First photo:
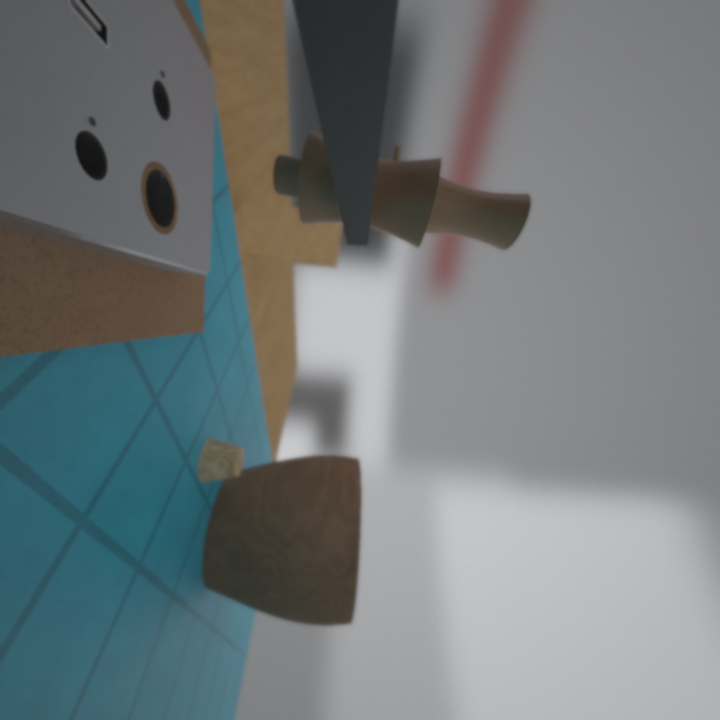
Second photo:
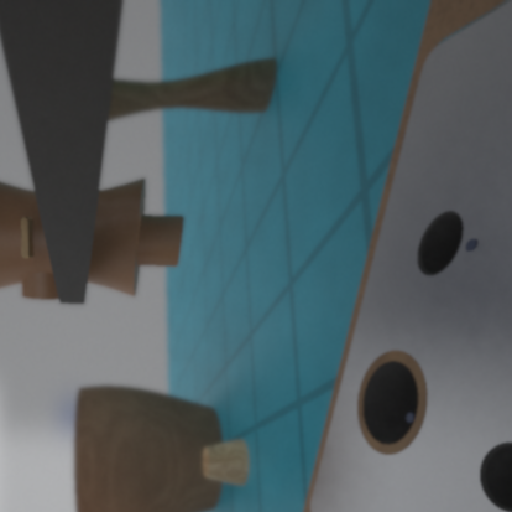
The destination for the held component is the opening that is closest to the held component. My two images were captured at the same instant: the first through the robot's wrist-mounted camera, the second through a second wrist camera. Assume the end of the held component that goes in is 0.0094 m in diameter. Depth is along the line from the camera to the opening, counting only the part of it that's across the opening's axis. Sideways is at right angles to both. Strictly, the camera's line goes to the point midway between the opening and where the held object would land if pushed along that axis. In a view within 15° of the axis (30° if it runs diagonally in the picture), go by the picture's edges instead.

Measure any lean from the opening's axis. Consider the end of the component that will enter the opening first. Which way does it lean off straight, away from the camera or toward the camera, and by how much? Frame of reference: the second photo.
Toward the camera, 6°

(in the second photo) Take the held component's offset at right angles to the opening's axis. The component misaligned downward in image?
No

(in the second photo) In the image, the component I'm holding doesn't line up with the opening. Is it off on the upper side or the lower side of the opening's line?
upper

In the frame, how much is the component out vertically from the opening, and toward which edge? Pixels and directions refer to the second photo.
2.8 mm, toward the top edge

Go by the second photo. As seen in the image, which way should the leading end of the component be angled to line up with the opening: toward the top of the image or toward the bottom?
top

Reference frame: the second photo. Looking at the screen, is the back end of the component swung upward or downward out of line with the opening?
upward
